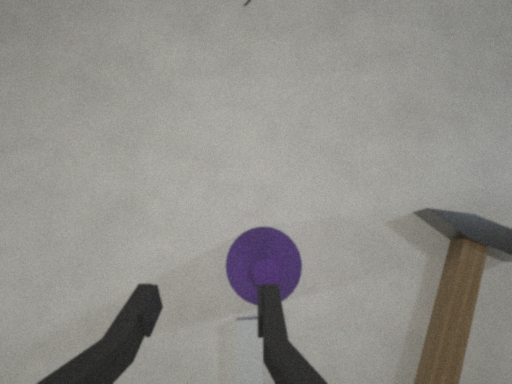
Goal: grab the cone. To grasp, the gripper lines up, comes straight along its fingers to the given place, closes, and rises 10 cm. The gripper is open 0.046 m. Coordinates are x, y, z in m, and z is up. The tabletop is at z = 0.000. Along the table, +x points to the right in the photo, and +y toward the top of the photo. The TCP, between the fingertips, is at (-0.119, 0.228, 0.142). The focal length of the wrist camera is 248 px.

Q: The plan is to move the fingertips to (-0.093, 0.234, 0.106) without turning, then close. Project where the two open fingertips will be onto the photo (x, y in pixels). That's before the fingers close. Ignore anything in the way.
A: (224, 277) and (299, 277)

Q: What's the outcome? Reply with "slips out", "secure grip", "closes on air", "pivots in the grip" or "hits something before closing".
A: secure grip

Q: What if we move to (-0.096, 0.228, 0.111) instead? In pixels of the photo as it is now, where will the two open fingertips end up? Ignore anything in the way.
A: (218, 288) and (296, 288)
